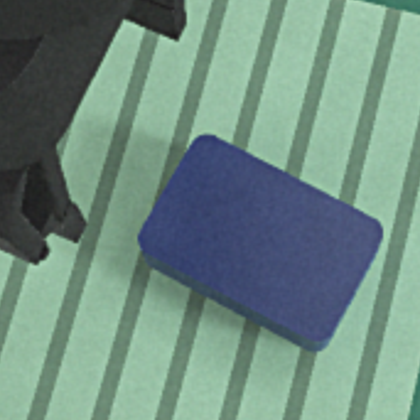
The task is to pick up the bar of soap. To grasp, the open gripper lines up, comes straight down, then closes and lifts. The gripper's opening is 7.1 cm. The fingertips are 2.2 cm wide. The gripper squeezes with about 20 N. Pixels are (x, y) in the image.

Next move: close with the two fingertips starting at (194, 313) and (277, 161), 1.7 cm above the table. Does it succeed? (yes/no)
yes
